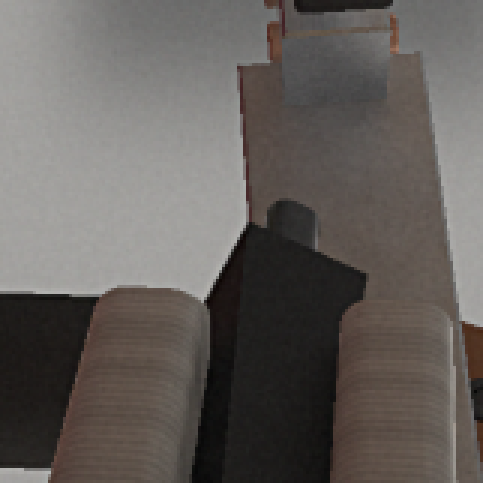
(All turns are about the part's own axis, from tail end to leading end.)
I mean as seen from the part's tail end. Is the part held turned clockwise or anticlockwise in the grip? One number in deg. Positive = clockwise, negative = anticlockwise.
24

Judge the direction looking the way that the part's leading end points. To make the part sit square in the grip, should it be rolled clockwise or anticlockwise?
anticlockwise
